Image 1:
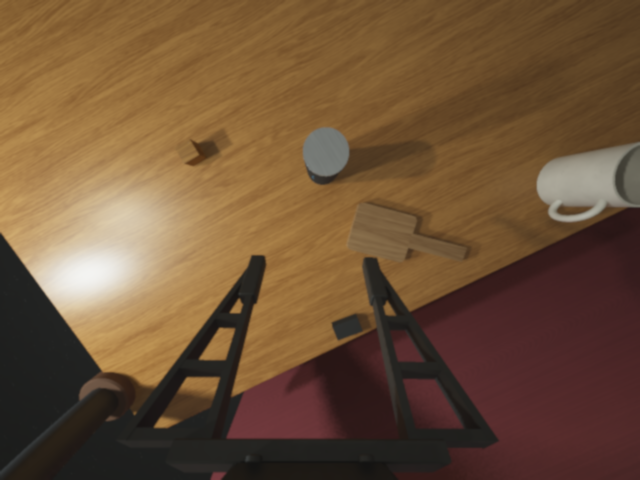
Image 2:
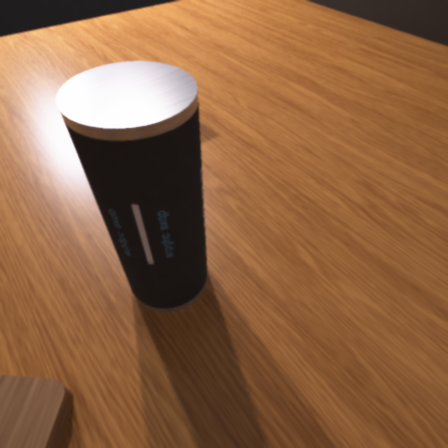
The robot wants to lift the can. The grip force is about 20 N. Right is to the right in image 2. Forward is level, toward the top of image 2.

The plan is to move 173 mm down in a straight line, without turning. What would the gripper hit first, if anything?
Nothing
